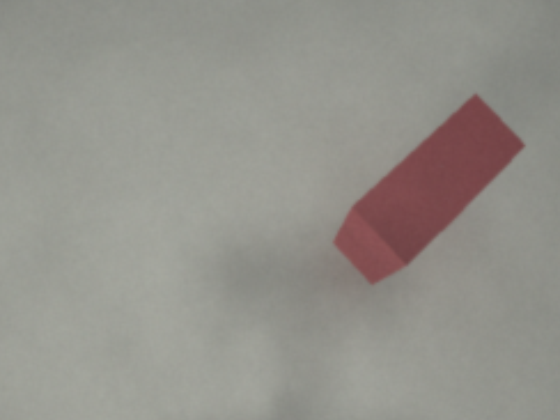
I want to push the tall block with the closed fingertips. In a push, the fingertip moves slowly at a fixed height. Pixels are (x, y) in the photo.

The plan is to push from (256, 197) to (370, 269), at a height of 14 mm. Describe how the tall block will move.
It slides, and turns counterclockwise by about 30° (seen from above).

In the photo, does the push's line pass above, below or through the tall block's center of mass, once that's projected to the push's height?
Below it

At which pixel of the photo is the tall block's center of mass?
(420, 199)

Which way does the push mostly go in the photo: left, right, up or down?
right
